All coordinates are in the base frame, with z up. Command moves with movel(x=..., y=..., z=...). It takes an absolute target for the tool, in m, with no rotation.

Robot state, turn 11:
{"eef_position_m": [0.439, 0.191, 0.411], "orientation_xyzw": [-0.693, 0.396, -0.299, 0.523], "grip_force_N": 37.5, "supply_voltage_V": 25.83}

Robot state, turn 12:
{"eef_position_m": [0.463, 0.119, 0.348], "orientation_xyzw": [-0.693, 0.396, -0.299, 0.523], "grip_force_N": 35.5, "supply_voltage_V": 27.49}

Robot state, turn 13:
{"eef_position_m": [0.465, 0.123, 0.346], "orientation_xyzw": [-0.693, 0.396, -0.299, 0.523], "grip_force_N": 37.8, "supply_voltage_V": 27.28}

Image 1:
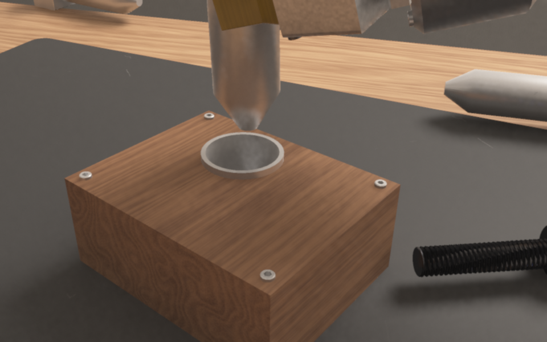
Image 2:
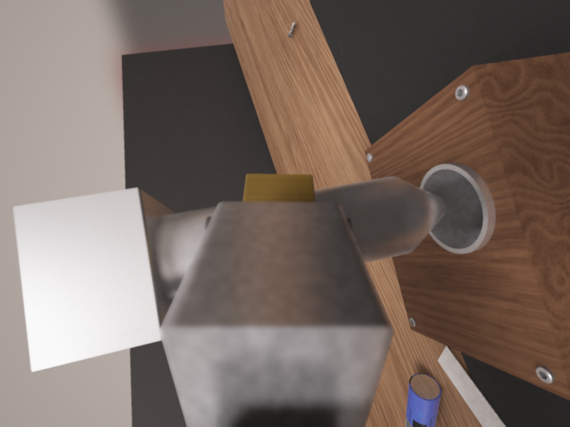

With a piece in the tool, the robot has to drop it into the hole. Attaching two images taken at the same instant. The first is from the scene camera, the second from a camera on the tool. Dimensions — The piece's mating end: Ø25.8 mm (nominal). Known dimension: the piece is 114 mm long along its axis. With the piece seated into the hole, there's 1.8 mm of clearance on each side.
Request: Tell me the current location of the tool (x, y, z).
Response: [0.465, 0.123, 0.346]
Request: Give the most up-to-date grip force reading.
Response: 37.8 N
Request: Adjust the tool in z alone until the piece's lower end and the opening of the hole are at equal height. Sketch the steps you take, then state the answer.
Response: Now at [0.465, 0.123, 0.346]
Move by [0.000, 0.000, -0.008]
x: 0.465 + 0.000 = 0.465
y: 0.123 + 0.000 = 0.123
z: 0.346 - 0.008 = 0.338
Final answer: movel(x=0.465, y=0.123, z=0.338)
